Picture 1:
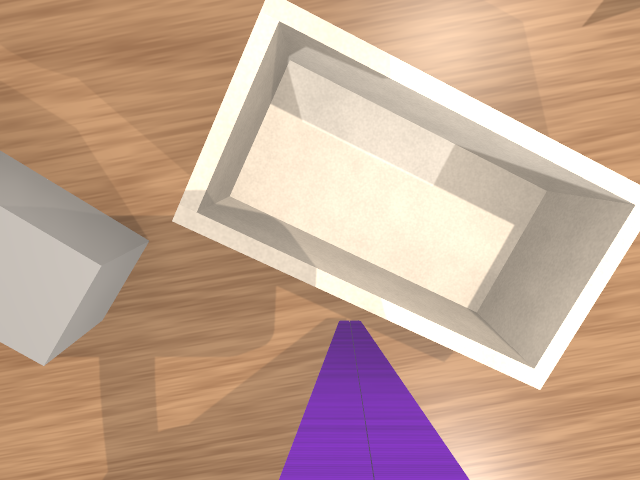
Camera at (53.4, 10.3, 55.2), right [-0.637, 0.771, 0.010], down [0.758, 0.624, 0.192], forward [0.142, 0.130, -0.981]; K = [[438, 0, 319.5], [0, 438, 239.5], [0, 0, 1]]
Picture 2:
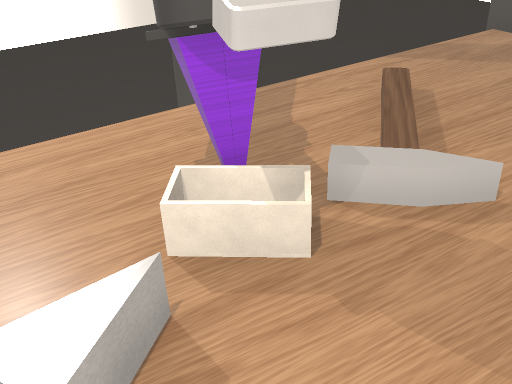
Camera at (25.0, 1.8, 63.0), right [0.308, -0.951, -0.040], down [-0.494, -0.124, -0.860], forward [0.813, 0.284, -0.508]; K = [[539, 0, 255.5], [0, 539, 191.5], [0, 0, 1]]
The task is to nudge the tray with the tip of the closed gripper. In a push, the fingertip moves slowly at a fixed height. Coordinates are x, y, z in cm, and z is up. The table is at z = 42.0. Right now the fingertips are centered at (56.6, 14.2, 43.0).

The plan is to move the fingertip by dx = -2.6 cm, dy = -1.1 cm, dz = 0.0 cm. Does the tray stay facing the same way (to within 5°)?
Yes

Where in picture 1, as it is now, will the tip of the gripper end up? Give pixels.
(380, 235)

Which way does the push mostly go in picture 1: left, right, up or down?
up

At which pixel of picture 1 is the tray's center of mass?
(396, 197)
